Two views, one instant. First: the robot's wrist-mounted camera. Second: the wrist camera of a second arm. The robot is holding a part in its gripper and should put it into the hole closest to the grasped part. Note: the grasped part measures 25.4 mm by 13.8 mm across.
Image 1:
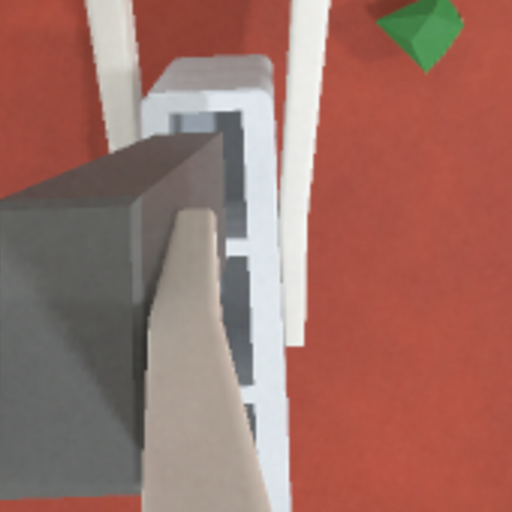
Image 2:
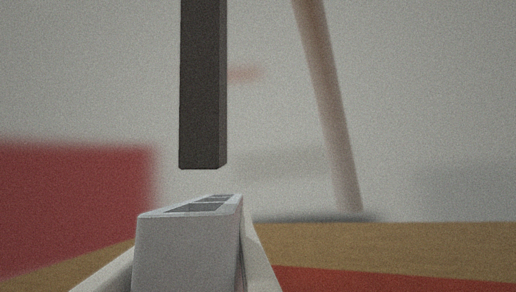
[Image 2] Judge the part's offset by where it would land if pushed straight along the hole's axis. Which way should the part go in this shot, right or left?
It should go left.

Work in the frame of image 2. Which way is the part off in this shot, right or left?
It's off to the right.

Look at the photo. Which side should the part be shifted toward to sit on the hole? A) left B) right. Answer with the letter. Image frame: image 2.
A

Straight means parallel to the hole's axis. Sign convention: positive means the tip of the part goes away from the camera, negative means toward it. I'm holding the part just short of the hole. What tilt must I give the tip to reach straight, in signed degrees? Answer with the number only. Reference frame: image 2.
-9

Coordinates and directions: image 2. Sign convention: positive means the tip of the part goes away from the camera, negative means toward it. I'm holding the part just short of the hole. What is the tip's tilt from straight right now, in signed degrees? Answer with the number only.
9

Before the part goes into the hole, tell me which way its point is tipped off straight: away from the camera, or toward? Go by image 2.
Away
